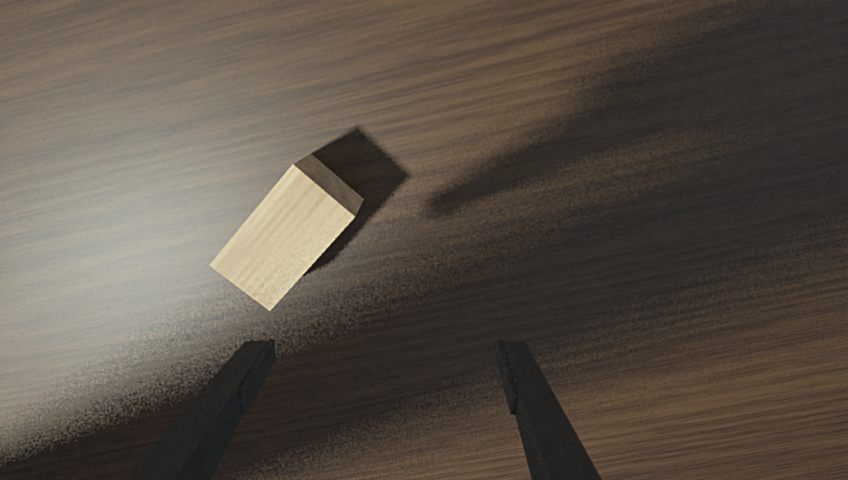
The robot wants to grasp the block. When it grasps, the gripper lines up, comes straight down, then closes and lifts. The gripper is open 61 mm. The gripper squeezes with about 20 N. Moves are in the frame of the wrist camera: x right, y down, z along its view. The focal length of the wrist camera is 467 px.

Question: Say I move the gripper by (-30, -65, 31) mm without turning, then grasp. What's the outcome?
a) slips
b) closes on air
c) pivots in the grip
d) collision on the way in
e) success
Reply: b

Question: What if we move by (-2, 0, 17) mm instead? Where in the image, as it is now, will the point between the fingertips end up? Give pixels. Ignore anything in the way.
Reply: (382, 336)

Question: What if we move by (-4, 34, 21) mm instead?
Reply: (379, 439)

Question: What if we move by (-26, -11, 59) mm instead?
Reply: (332, 286)

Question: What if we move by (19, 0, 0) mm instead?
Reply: (454, 349)

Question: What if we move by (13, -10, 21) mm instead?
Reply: (431, 302)

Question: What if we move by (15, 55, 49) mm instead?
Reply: (436, 464)
